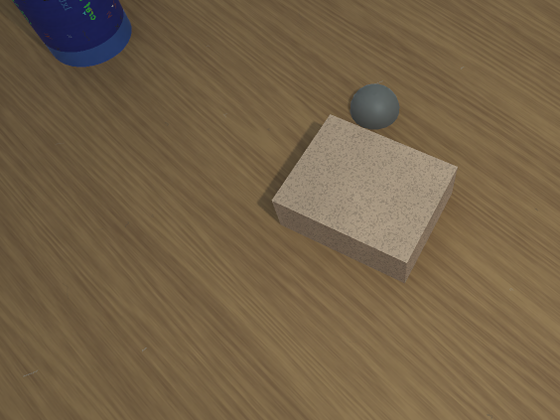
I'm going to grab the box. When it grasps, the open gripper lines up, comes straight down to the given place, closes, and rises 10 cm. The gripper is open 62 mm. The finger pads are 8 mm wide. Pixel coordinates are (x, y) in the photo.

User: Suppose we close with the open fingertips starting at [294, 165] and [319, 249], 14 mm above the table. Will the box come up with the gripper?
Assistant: No.
